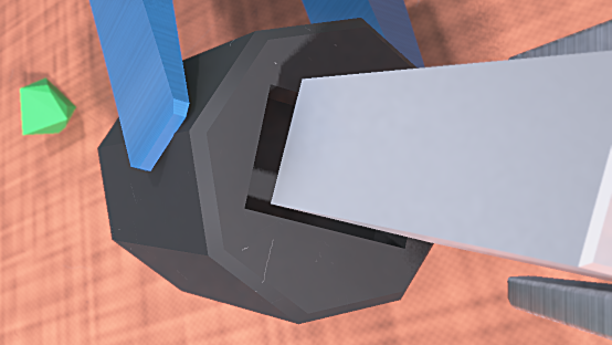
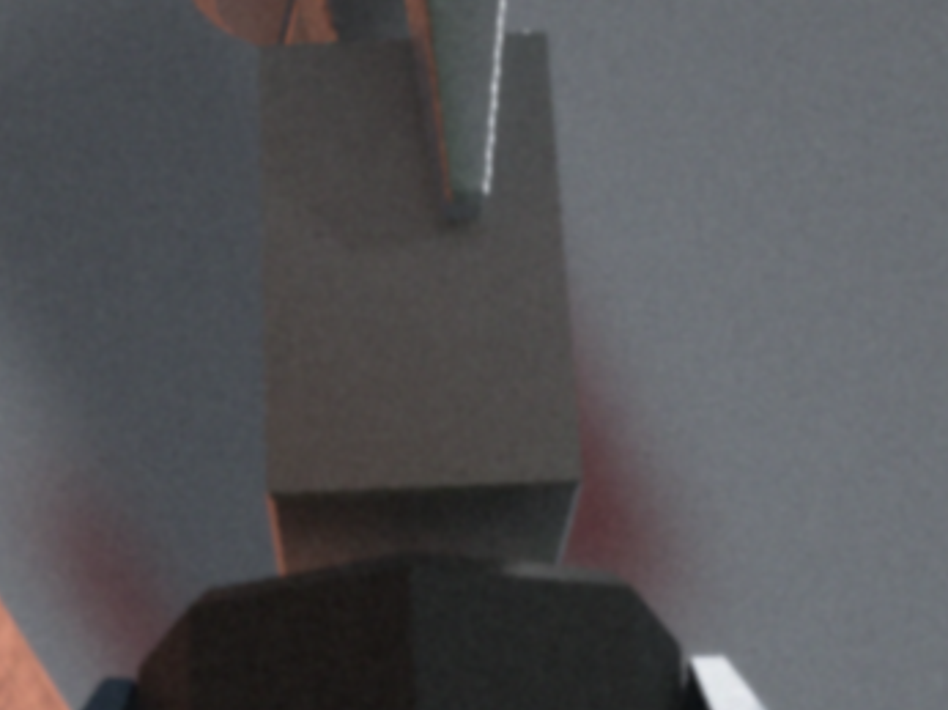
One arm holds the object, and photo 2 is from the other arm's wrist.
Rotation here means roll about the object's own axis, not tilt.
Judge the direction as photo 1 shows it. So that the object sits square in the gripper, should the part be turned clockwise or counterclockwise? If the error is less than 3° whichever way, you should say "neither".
Counterclockwise
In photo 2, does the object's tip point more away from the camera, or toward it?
Toward
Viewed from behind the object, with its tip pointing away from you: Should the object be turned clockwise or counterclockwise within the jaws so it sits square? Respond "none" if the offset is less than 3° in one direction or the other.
Counterclockwise
